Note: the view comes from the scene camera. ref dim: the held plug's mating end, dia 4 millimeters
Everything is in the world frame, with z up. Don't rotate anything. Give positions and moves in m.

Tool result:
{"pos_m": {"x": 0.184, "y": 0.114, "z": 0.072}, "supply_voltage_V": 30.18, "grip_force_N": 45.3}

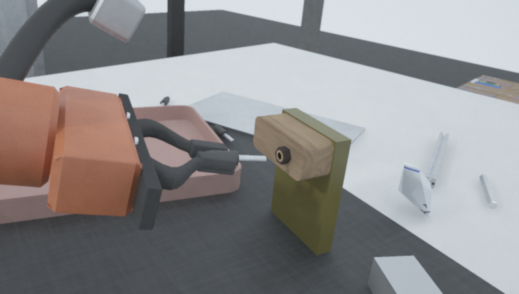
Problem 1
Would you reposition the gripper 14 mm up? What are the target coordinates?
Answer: {"x": 0.184, "y": 0.114, "z": 0.086}
